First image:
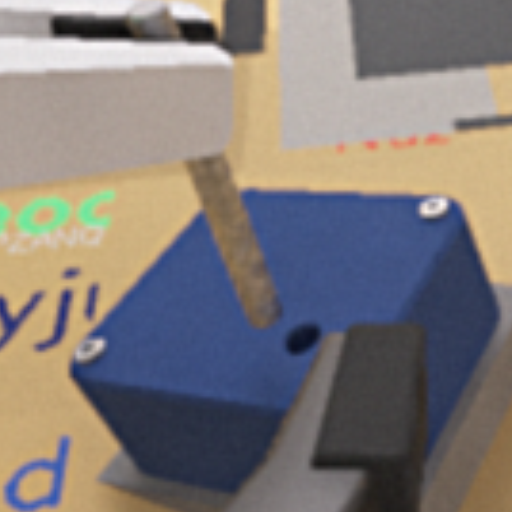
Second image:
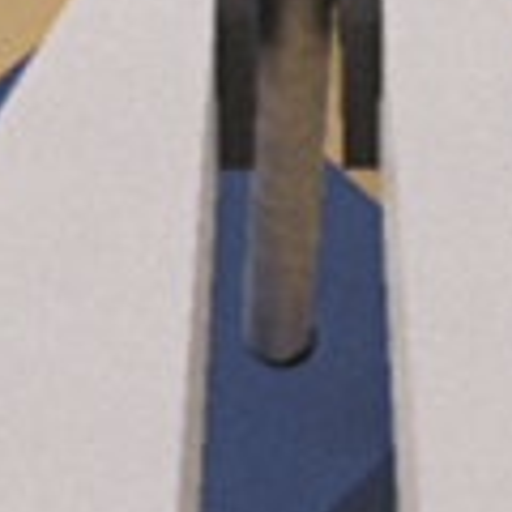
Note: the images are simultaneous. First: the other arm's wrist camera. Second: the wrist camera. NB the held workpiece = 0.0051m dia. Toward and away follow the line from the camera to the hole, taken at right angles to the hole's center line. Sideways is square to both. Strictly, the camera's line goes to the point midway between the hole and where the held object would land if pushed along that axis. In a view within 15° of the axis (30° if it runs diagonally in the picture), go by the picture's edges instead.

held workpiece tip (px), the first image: [266, 317]
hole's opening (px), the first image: [301, 338]
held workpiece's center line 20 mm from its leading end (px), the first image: [223, 207]
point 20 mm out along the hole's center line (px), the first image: [246, 235]
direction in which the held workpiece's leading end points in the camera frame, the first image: [0.15, 0.80, 0.59]
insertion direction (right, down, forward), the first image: [0.26, 0.78, 0.58]
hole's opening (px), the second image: [284, 333]
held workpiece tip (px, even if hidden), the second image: [276, 333]
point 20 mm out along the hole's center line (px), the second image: [283, 203]
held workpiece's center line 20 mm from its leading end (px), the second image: [286, 174]
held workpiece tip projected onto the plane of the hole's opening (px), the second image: [276, 368]
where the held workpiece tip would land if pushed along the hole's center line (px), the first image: [281, 345]

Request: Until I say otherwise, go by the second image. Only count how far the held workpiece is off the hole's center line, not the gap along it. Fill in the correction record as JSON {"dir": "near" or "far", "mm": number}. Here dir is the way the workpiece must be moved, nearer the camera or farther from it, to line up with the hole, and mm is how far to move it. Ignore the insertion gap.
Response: {"dir": "far", "mm": 3}

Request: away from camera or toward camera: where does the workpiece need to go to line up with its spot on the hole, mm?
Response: away from camera, 3 mm

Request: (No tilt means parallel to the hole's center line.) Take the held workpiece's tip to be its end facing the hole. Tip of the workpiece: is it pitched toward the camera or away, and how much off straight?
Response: Toward, 6°

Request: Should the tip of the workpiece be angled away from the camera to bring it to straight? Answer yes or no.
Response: yes
